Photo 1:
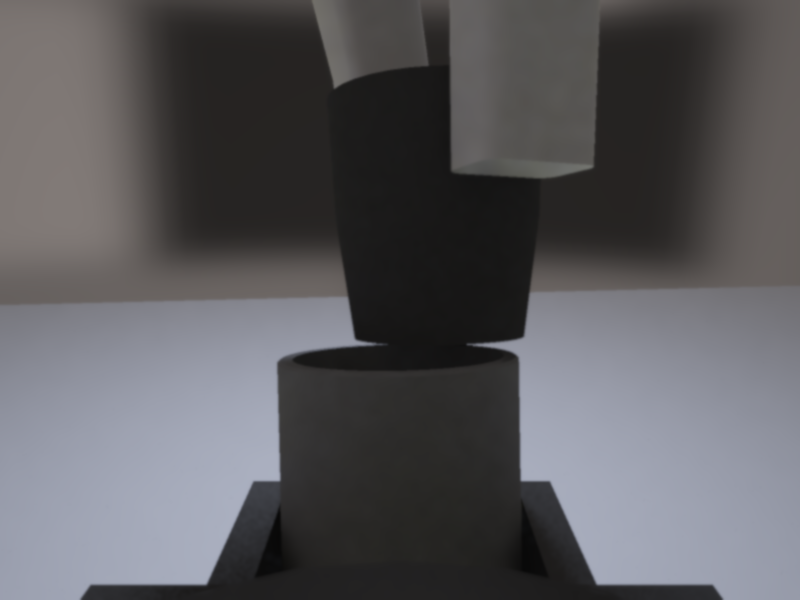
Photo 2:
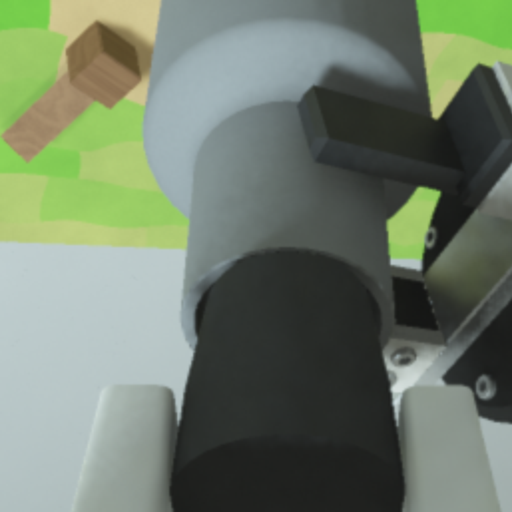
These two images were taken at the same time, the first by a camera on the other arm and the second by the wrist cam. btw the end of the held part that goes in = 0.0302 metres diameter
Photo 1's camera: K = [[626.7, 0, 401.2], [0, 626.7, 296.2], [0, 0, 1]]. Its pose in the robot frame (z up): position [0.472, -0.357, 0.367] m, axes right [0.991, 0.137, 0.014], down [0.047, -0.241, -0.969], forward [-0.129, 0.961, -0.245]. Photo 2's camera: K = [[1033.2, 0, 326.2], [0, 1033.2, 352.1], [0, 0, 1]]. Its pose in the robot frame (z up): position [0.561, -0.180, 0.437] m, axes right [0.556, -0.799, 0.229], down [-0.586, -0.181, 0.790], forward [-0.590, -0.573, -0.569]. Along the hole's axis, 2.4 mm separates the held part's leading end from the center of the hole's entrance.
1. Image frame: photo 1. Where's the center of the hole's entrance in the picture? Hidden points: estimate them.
(398, 355)
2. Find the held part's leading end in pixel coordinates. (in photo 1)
(438, 336)
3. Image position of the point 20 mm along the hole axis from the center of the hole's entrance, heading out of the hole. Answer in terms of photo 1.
(395, 218)
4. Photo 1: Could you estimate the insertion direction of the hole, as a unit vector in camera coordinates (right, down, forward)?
[0.02, 1.00, 0.03]
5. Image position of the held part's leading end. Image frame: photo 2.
(288, 308)
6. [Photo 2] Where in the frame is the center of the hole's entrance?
(288, 325)
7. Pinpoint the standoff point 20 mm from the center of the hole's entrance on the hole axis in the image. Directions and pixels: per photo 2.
(287, 425)
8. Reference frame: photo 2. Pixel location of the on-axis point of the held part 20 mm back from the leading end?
(288, 411)
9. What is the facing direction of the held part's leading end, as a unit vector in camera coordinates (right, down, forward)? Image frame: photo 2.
[-0.02, -0.77, 0.64]
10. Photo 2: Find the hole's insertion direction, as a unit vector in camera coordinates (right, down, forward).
[-0.02, -0.77, 0.64]
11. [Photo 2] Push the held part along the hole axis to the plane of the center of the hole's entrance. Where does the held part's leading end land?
(288, 297)
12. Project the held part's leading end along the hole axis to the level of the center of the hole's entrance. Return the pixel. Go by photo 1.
(439, 352)
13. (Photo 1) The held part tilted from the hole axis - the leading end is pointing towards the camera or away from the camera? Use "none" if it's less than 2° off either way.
none
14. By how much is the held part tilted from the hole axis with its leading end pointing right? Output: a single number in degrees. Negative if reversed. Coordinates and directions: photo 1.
0
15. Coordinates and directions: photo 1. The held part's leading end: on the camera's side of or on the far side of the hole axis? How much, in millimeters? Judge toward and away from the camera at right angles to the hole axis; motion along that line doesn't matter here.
2.9 mm to the far side
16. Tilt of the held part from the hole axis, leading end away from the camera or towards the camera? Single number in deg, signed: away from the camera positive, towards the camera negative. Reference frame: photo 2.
0
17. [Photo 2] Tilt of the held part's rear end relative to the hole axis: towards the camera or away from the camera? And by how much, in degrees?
0°
